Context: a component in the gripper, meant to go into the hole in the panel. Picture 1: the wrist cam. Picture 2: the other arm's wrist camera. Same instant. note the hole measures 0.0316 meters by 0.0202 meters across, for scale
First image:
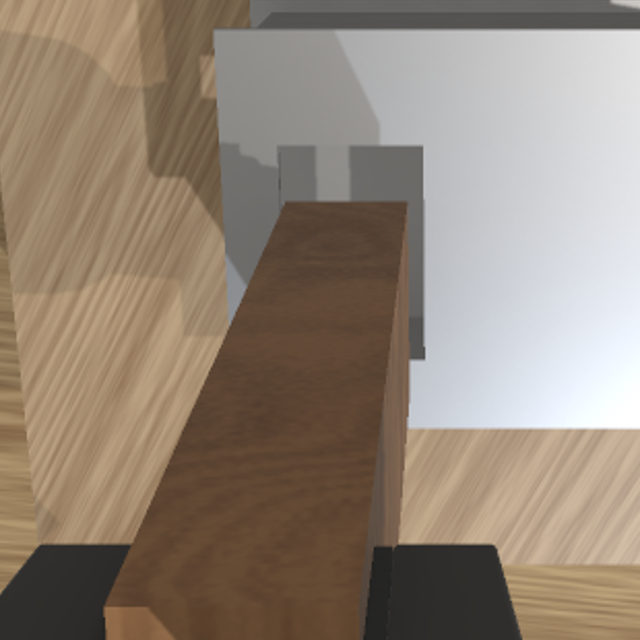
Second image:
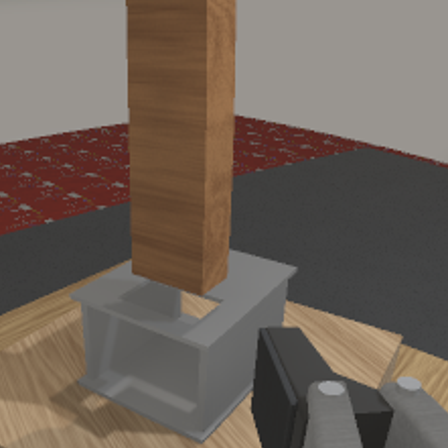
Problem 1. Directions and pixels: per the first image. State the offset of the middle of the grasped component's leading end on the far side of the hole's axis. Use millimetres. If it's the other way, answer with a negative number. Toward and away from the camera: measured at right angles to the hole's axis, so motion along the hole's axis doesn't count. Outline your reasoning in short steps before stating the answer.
The first image: tip at [349, 301], hole at [352, 255]
The second image: tip at [179, 275], hole at [170, 299]
Let g be the gap along the axis, d the offset away from the first image's camera, and s the offset to the right in the first image
s ≈ 0.9 mm
In the first image it looks 6.1 mm out along the axis: 0.27 g + 0.96 d - 0.01 s = 6.1
In the second image it looks 7.9 mm out along the axis: 0.88 g - 0.36 d + 0.32 s = 7.9
Solving: g = 10.1 mm, d = 3.5 mm
So: 3.5
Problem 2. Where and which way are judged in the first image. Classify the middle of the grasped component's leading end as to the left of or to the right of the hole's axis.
Right
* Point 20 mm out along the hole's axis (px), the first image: [343, 296]
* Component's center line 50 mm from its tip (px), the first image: [318, 440]
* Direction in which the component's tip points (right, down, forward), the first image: [0.00, -0.34, 0.94]
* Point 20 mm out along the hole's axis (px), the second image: [170, 245]
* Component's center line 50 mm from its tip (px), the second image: [180, 127]
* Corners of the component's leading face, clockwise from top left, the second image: [132, 273], [160, 257], [227, 277], [201, 296]
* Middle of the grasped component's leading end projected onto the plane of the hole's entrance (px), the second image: [179, 302]
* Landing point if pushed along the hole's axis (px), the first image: [353, 280]
